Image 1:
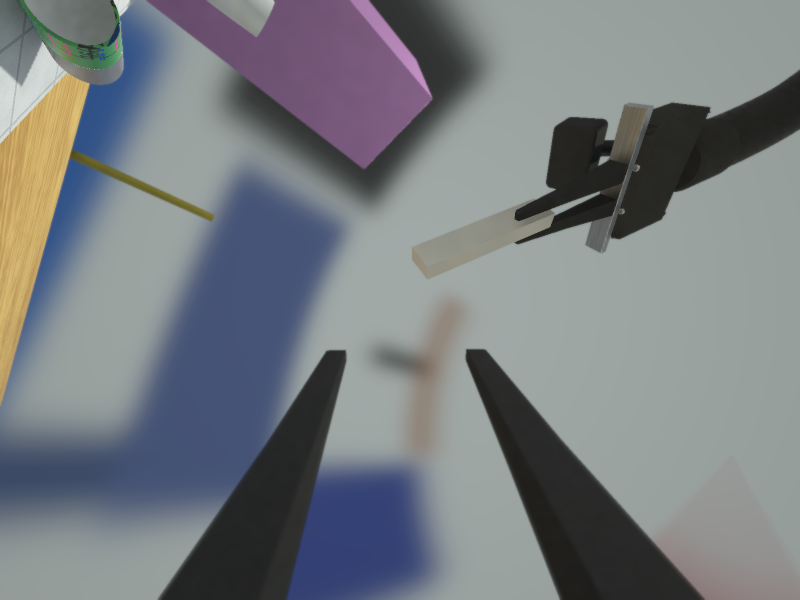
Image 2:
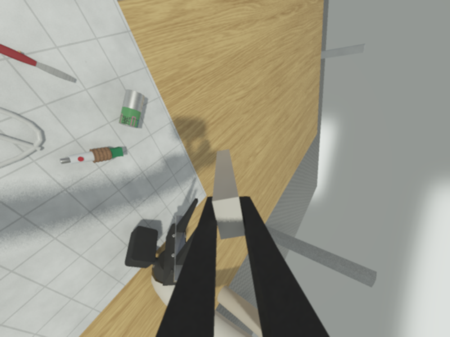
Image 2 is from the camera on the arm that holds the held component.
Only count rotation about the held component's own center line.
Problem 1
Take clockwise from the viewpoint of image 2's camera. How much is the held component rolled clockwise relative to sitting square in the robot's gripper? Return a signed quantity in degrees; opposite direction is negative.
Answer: -10
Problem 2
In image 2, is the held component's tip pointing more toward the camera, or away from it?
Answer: Away
